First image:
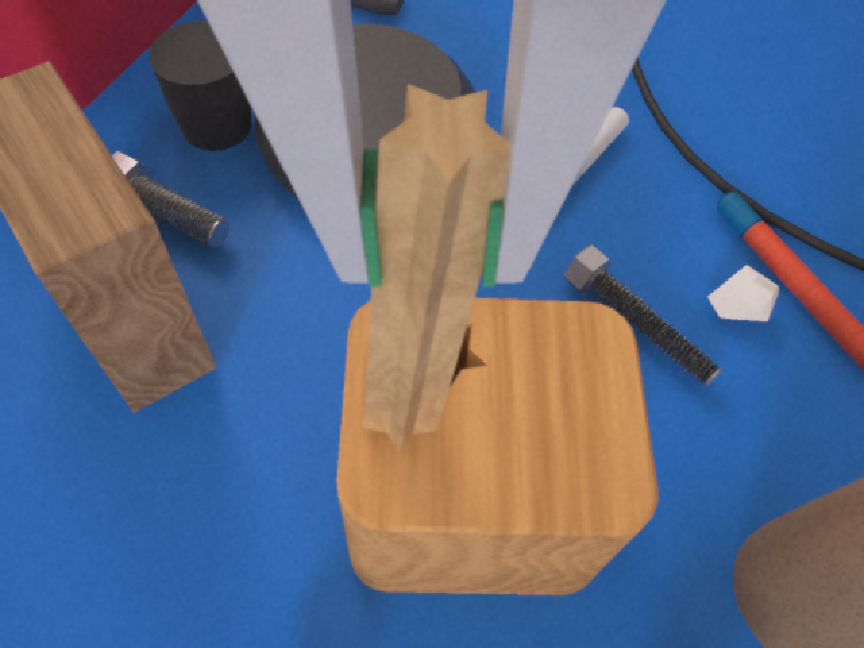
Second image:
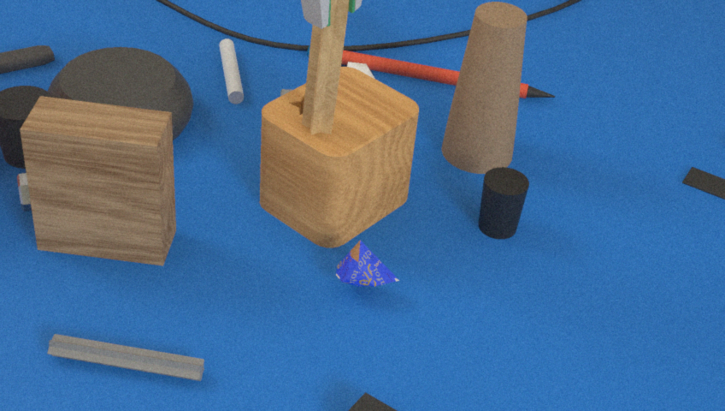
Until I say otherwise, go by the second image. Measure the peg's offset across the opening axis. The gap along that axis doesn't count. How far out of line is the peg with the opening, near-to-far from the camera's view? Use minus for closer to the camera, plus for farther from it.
-17.7 mm

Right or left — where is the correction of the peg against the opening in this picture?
Left

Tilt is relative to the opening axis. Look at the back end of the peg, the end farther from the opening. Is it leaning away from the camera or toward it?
Away

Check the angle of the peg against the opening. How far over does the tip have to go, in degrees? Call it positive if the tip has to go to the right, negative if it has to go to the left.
+3°

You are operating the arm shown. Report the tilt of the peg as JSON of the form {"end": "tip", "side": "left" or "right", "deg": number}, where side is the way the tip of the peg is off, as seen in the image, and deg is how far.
{"end": "tip", "side": "left", "deg": 3}

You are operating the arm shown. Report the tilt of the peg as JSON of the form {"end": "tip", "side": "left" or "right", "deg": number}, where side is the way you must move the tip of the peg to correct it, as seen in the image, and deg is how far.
{"end": "tip", "side": "right", "deg": 3}
